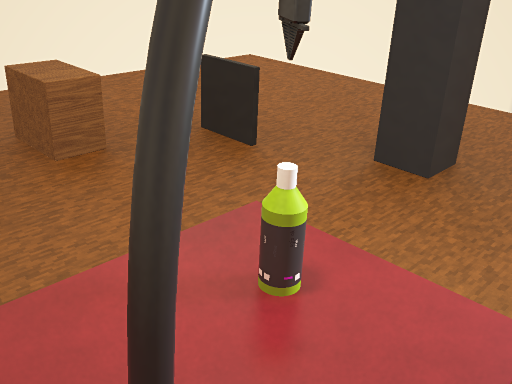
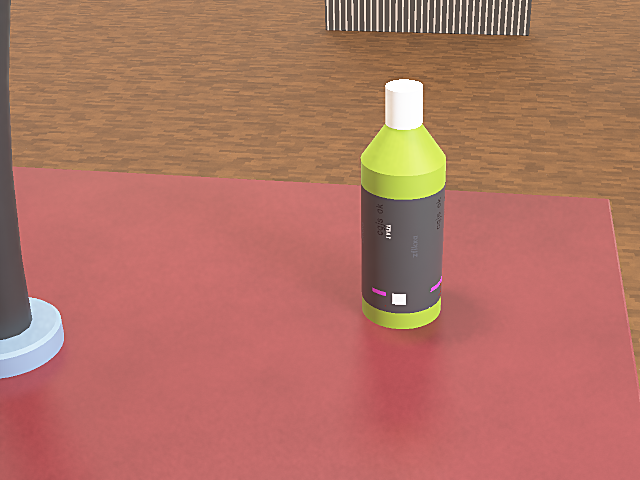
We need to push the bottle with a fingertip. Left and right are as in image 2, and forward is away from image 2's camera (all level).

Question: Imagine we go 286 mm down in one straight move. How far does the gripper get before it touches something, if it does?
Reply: About 177 mm
